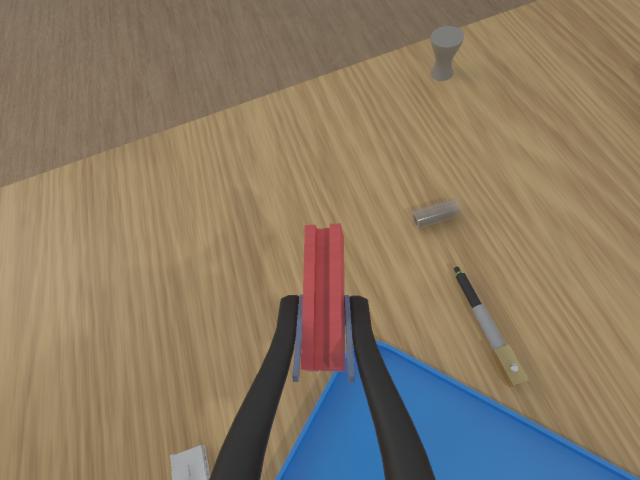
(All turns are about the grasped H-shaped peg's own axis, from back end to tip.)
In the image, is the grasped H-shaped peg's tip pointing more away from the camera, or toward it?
away
